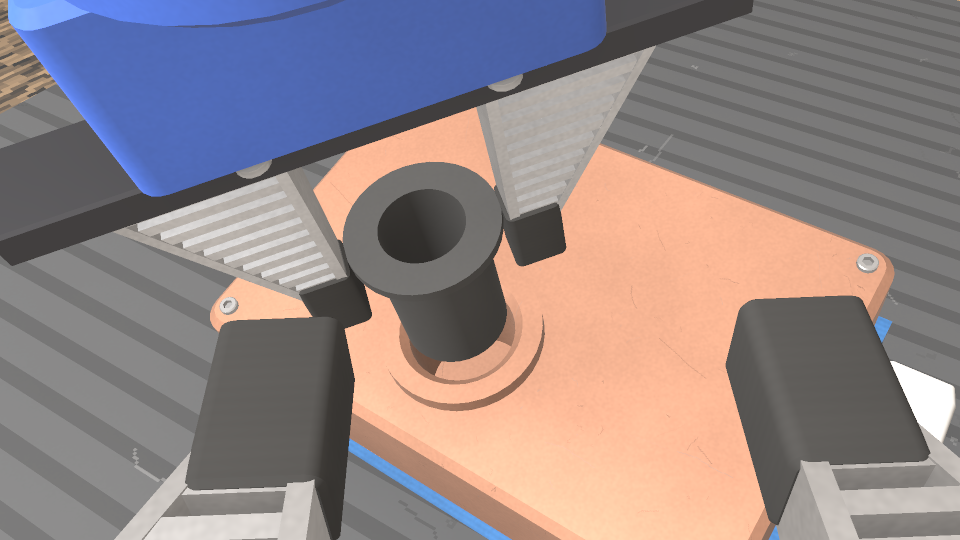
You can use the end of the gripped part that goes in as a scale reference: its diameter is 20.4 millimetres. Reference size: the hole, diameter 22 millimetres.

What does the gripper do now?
It's lined up and straight, so slide it straight in.
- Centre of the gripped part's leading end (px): (455, 315)
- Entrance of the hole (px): (460, 327)
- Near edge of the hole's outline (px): (477, 372)
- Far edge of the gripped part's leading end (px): (440, 275)
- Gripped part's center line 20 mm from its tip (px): (434, 260)

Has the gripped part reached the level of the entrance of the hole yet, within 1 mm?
No
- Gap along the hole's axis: 5.5 mm
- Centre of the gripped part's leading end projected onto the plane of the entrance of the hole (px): (460, 329)
